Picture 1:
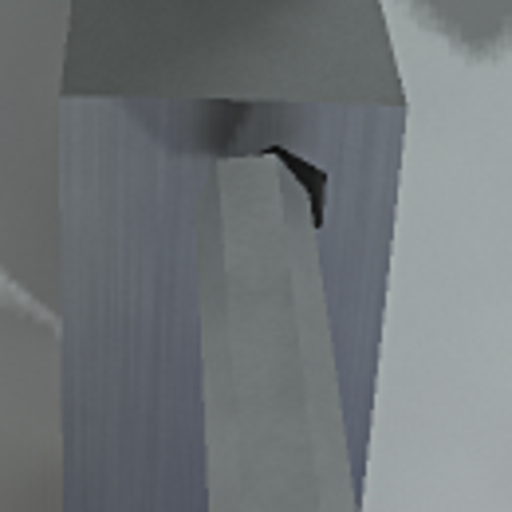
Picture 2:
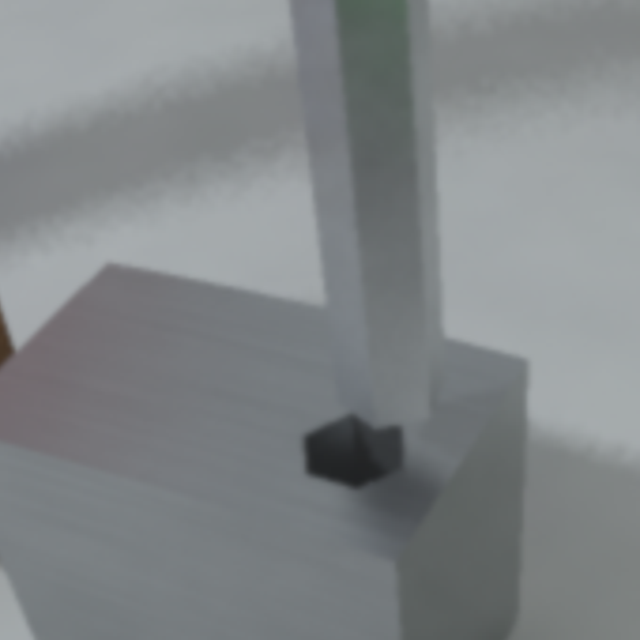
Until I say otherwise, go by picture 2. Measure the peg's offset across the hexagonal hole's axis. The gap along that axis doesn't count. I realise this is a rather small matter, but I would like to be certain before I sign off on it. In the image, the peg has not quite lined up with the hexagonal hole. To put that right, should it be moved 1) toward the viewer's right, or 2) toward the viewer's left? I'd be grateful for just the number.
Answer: 2
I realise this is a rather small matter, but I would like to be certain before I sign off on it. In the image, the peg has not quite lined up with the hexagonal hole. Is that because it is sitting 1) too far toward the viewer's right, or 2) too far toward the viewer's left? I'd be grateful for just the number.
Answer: 1
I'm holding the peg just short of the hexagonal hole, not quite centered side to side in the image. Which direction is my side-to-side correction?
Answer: Leftward.
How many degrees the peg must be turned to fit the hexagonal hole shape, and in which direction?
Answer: 21° counterclockwise
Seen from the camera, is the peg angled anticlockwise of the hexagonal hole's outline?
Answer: No
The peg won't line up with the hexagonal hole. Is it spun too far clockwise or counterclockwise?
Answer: It's spun 21° too far clockwise.
